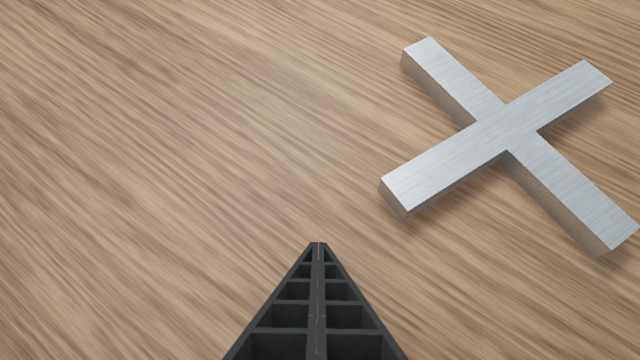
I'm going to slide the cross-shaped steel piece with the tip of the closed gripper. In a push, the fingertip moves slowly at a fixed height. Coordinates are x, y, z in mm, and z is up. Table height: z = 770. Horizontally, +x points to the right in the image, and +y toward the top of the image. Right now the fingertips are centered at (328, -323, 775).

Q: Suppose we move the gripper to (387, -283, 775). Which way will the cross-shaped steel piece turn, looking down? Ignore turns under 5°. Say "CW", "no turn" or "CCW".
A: no turn
